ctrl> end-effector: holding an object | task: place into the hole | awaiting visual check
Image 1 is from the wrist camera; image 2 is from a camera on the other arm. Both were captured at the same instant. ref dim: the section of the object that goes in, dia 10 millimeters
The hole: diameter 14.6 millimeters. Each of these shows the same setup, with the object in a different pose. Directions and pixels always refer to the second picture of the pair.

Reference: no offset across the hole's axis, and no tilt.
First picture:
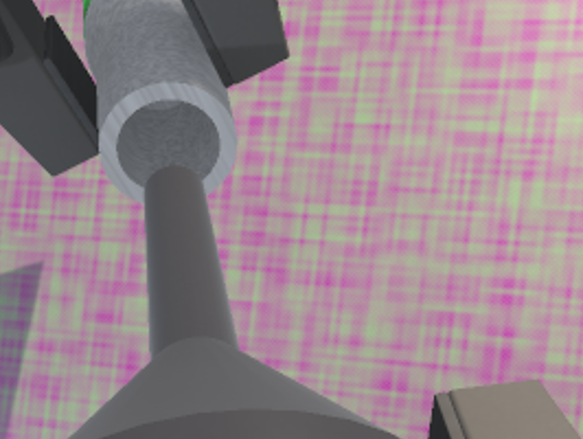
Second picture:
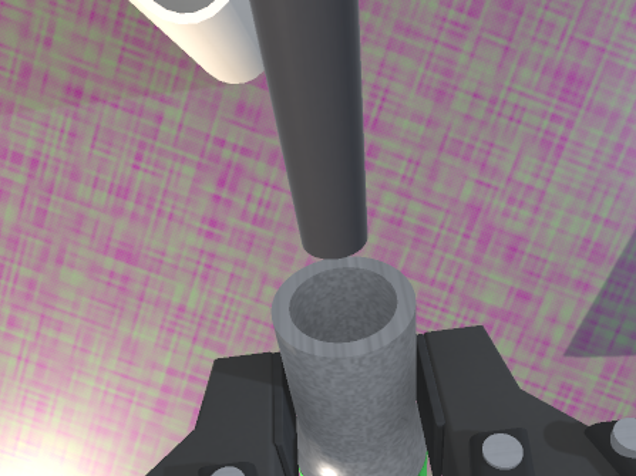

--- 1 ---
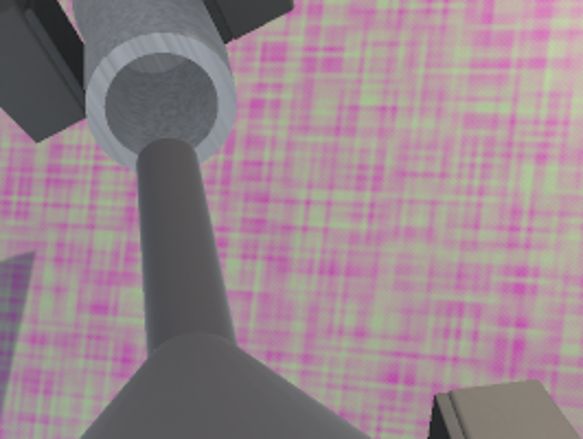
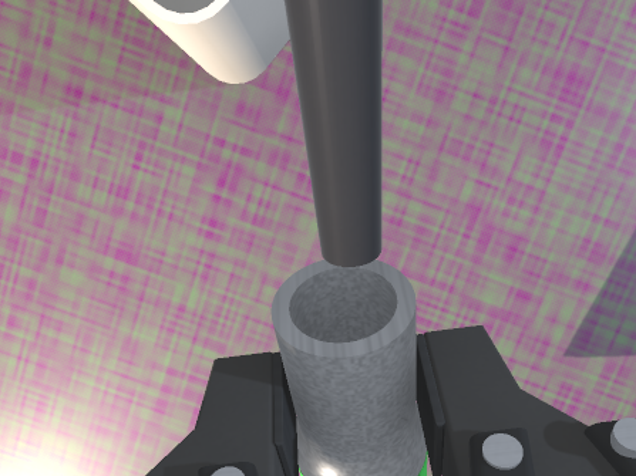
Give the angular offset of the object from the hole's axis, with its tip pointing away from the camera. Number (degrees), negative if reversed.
-5

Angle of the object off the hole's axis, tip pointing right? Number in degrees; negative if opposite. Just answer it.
-2
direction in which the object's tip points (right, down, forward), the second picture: [0.08, 0.74, 0.66]
